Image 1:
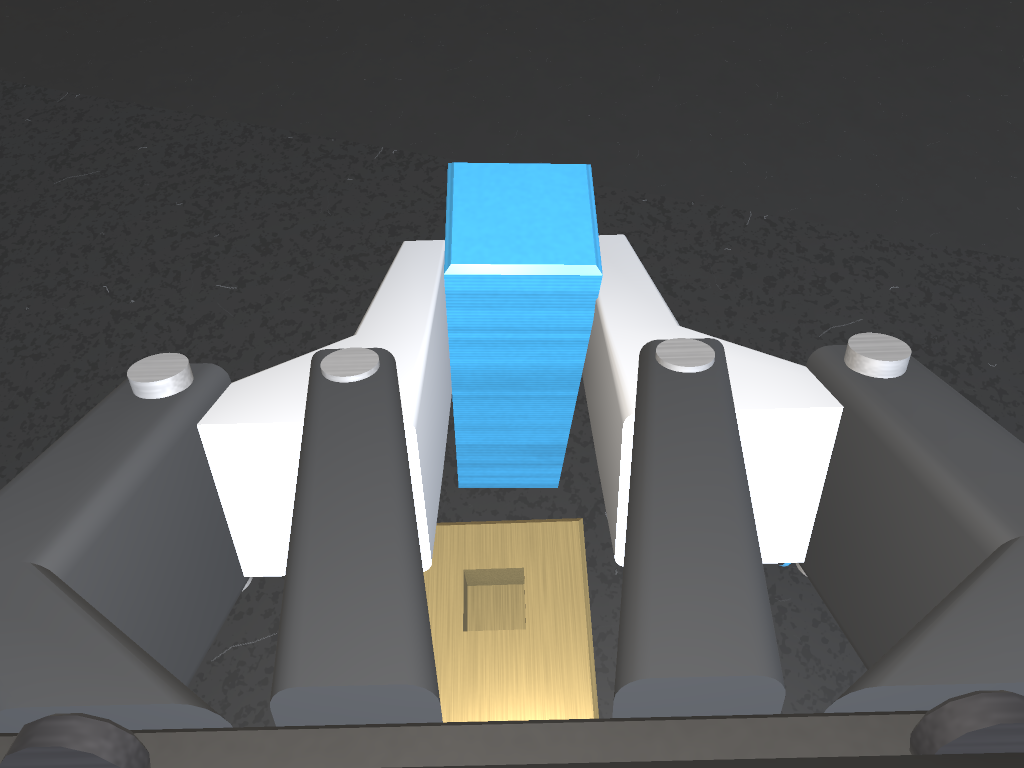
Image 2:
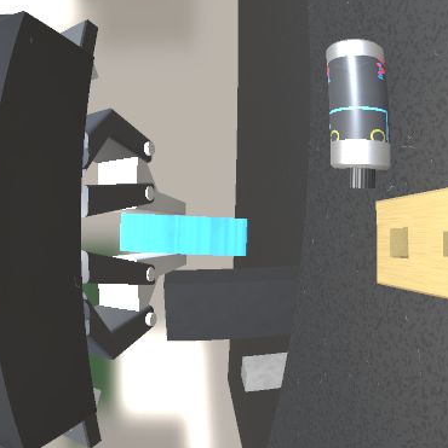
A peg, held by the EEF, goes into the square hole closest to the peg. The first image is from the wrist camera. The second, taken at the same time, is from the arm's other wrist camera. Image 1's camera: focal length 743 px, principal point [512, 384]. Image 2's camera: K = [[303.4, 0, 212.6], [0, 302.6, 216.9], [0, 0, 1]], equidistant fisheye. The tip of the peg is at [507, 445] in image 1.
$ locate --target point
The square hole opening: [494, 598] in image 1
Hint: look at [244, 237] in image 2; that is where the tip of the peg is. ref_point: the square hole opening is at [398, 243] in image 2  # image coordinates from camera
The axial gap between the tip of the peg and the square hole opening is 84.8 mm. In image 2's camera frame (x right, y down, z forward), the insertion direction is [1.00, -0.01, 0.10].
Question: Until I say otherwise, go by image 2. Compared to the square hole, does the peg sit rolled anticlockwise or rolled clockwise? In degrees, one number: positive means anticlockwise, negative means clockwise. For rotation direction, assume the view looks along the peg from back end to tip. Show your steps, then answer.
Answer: Across its tip, its midline runs from [243, 253] to [244, 221]
Matched to the square hole, that would run from [243, 253] to [244, 221]
So it's rolled about 0°
So: 0

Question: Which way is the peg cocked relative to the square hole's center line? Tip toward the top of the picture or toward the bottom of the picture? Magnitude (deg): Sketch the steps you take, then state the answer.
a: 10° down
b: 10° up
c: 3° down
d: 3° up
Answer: Tip at [244, 237]
50 mm back along its center line: [127, 232]
If it were straight, that would be at [127, 238]
The difference has a component of 6.3 px toward the top of the picture
At about 2.34 px/mm, that's 6.3 / 2.34 = 2.7 mm
Its back end leans asin(2.7 / 50) = 3° that way, so its tip points toward the bottom of the picture
So: c

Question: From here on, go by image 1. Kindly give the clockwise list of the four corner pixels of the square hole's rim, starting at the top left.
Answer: [463, 569], [523, 567], [526, 629], [463, 631]

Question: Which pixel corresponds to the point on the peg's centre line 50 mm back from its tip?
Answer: [521, 224]

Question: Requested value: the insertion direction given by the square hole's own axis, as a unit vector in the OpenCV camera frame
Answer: [0.02, 0.53, 0.85]

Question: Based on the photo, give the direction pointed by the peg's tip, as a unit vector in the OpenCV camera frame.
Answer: [-0.03, 0.52, 0.85]

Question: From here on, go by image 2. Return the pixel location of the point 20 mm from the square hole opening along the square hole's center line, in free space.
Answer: [369, 244]

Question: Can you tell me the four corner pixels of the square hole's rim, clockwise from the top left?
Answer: [389, 228], [408, 227], [408, 258], [390, 257]

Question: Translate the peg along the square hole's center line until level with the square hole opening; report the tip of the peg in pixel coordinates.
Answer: [398, 232]

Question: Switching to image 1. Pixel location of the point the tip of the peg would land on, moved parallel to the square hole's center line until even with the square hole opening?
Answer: [516, 598]
